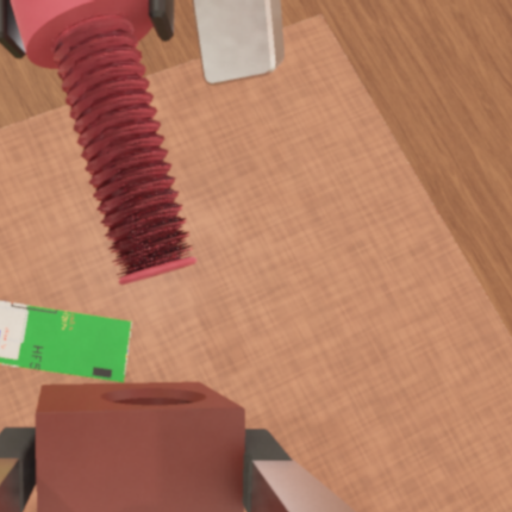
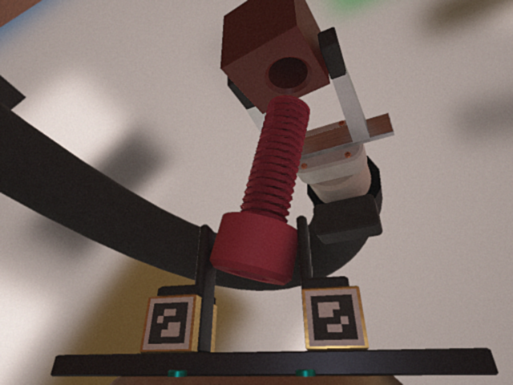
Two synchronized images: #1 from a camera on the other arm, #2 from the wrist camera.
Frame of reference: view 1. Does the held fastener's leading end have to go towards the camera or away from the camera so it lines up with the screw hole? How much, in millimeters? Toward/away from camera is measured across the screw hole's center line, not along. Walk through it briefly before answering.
View 1: leading end at (158, 274), screw hole at (153, 396)
View 2: leading end at (289, 108), screw hole at (288, 76)
Let g be the gap along the axis, d the offset away from view 1's camera, and s the offset to the right in view 1
s ≈ 1.2 mm
In view 1 it looks 28.7 mm out along the axis: 0.99 g + 0.16 d = 28.7
In view 2 it looks 13.6 mm out along the axis: 0.67 g - 0.72 d - 0.19 s = 13.6
Solving: g = 27.9 mm, d = 6.8 mm
=> towards, 6.8 mm

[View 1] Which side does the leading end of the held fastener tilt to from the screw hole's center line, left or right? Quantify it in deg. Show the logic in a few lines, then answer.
Leading end at (158, 274)
50 mm back along its center line: (99, 62)
If it were straight, that would be at (158, 53)
The difference has a component of 59.6 px left
At about 4.37 px/mm, that's 59.6 / 4.37 = 13.6 mm
Its rear end leans asin(13.6 / 50) = 16° that way, so its leading end points right
=> right, 16°
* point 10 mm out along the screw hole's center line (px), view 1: (153, 352)
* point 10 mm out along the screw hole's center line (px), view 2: (289, 90)
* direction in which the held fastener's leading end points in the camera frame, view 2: [0.23, -0.91, 0.35]
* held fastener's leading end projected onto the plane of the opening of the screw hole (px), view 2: (286, 65)
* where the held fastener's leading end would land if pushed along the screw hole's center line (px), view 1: (158, 391)

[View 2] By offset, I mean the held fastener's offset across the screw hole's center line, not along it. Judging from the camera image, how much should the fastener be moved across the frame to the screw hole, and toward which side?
0.7 mm toward the right

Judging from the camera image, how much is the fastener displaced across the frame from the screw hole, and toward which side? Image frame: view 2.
0.7 mm toward the left
